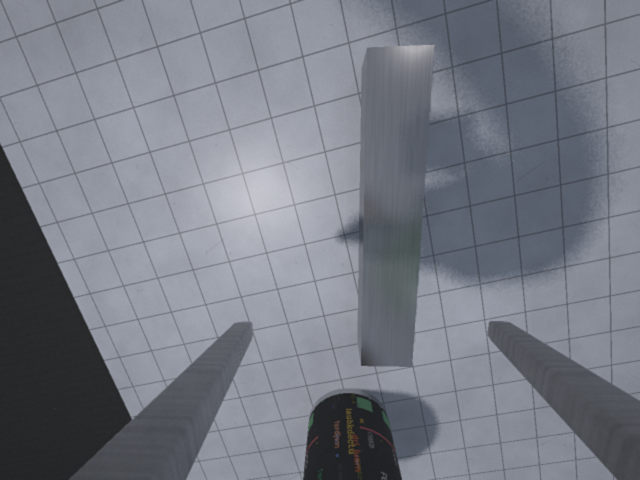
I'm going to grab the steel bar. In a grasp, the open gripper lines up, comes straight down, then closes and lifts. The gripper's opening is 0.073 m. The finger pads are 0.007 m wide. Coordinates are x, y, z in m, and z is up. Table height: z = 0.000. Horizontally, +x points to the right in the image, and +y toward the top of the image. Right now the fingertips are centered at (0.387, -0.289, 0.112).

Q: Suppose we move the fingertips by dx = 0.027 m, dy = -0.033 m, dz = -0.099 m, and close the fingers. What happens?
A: It swings in the fingers, since they grip too far from its center of mass.

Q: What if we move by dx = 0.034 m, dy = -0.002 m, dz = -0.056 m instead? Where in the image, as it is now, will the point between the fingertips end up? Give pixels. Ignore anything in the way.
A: (422, 273)

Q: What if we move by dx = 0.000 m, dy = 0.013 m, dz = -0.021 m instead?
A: (362, 267)

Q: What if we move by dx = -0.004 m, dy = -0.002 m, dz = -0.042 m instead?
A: (347, 283)

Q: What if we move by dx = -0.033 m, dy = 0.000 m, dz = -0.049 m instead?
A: (287, 272)

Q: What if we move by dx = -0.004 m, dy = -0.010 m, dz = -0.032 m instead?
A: (347, 310)

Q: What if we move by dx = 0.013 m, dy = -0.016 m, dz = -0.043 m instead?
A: (383, 309)

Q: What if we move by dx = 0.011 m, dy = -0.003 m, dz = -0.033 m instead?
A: (383, 293)
